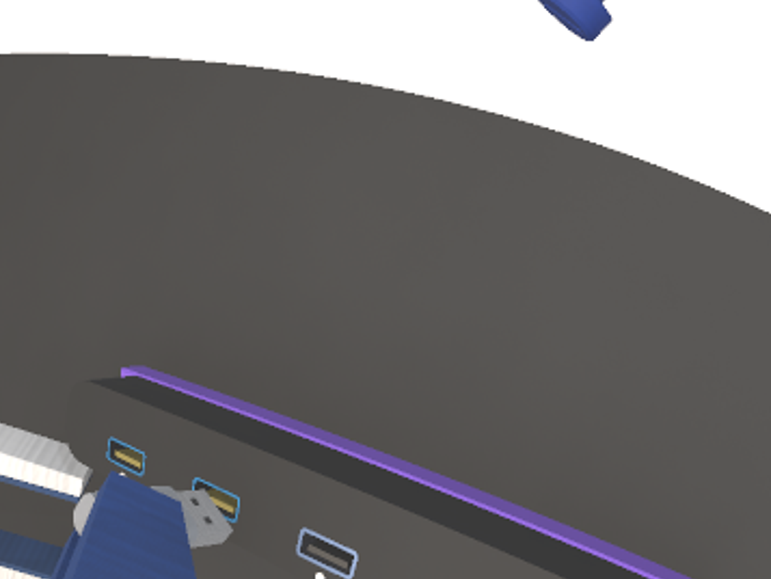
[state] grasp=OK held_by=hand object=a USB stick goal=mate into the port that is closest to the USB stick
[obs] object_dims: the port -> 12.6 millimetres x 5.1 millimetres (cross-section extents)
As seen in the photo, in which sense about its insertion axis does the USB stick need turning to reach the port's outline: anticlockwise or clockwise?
anticlockwise

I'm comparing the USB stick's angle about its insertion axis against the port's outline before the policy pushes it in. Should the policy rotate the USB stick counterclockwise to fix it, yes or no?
Yes.

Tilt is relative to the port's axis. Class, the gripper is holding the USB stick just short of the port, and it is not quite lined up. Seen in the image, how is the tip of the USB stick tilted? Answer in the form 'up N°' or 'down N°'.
down 7°

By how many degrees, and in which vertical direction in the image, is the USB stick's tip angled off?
7° down

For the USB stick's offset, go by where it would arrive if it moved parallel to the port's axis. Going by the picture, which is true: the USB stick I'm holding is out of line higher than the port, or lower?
lower

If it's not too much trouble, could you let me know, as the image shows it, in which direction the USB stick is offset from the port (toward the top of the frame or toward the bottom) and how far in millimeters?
Toward the bottom of the frame, 3.4 mm

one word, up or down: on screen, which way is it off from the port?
down
